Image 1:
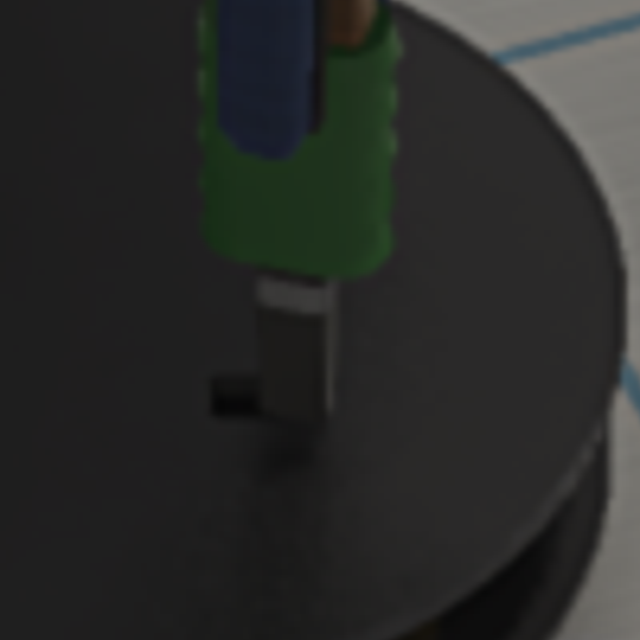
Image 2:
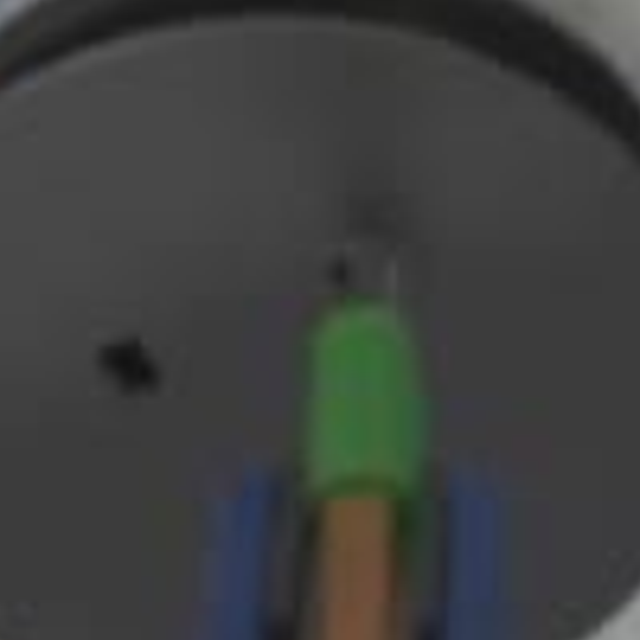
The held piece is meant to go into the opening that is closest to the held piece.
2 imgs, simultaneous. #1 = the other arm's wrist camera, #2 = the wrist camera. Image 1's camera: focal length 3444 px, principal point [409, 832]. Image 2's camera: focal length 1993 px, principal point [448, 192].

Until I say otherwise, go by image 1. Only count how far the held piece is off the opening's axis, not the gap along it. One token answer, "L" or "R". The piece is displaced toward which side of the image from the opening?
R

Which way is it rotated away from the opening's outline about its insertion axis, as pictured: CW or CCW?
CW

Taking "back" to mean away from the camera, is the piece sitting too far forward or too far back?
too far forward

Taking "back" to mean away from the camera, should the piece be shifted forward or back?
back
